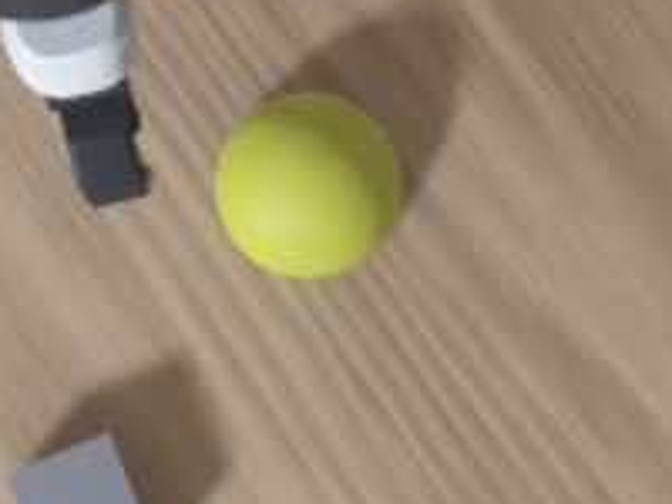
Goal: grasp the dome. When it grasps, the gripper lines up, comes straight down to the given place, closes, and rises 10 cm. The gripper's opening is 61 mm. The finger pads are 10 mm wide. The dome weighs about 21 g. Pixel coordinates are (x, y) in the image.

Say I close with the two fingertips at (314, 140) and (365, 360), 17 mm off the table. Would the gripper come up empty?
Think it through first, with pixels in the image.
Way in: a finger hits the dome at (296, 136).
Answer: Yes.
